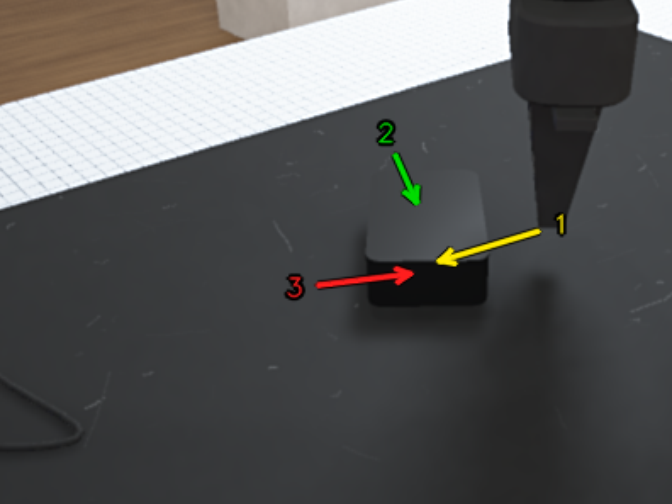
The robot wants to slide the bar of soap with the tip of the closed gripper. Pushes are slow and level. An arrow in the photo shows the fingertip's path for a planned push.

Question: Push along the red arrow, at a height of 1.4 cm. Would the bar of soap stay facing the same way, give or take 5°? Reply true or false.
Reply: false
